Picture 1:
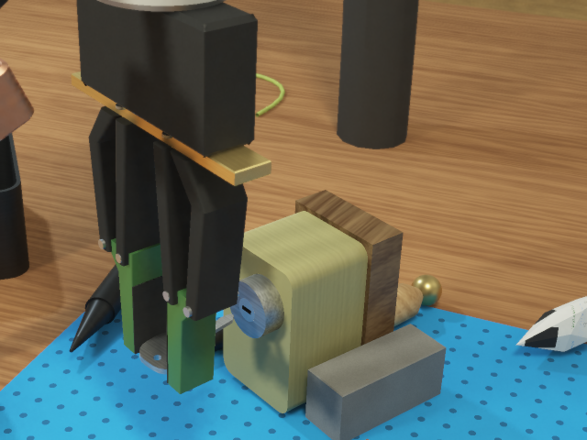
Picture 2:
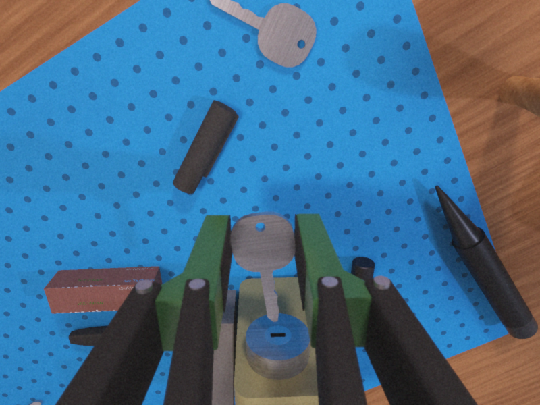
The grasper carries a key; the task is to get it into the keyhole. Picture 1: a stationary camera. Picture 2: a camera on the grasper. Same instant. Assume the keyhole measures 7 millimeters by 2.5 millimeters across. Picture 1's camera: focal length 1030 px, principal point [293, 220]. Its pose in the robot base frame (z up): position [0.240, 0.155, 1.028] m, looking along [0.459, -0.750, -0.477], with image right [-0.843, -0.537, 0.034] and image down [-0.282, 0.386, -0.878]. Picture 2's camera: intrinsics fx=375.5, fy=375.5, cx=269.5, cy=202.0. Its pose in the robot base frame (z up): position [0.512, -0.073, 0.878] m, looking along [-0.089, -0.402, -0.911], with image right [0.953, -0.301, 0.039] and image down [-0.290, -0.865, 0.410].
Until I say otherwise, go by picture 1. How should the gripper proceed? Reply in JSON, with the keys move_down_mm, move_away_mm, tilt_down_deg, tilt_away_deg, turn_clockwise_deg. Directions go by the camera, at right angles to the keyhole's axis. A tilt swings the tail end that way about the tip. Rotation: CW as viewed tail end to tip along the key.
{"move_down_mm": 0.1, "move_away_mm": 1.7, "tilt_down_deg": -6, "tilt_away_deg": 4, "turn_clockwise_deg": -1}
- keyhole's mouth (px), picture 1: [246, 309]
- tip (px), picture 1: [232, 315]
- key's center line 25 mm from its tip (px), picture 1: [194, 338]
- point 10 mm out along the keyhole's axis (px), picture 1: [230, 316]
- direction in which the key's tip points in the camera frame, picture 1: [0.68, -0.36, 0.64]
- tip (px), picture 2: [275, 320]
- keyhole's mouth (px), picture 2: [277, 335]
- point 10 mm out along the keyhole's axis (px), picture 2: [278, 318]
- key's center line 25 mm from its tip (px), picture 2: [268, 273]
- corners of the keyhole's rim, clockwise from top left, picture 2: [270, 333], [285, 332], [285, 336], [270, 337]
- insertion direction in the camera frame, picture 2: [0.00, 0.91, 0.41]
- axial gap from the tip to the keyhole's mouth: 10.0 mm
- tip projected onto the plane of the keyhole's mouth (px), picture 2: [275, 336]
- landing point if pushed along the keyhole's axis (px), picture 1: [248, 309]
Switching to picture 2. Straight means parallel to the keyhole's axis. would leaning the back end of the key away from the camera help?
no
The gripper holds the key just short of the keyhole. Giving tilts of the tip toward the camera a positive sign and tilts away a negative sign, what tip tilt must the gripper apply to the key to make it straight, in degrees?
-1.7°
